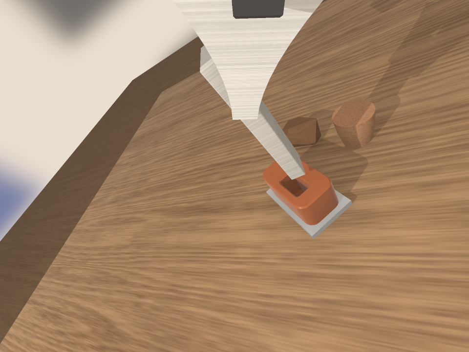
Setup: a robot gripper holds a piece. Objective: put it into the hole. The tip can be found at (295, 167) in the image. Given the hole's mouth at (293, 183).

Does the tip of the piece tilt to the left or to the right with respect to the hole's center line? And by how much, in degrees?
Right, 5°
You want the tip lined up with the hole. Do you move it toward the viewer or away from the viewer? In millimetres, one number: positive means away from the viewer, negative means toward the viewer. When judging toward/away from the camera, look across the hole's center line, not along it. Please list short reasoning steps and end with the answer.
Tip at (295, 167), hole at (293, 183)
Gap along the axis ≈ 12.6 mm
Pushed straight in, it lands at (300, 176)
Its miss has a component of 2.6 px away from the viewer
Scale that way ≈ 1.03 px/mm
Offset = 2.6 / 1.03 = 2.5 mm
So: -2.5
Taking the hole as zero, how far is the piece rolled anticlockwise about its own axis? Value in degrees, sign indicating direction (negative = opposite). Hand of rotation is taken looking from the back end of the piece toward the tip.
-29
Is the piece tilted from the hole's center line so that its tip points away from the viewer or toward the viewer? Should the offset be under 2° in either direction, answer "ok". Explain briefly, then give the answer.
Tip at (295, 167)
50 mm back along its center line: (262, 123)
If it were straight, that would be at (267, 114)
The difference has a component of 4.6 px toward the viewer
At about 0.98 px/mm, that's 4.6 / 0.98 = 4.7 mm
Its back end leans asin(4.7 / 50) = 5° that way, so its tip points away from the viewer
So: Away
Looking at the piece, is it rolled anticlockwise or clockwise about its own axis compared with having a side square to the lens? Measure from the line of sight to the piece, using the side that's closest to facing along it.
Clockwise
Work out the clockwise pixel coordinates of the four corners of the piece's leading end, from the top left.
(287, 160), (297, 155), (304, 174), (293, 179)
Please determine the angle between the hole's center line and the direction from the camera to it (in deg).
39°
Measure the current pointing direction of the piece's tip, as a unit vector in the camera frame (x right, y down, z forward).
[0.56, 0.46, 0.69]
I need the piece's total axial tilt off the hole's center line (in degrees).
8°
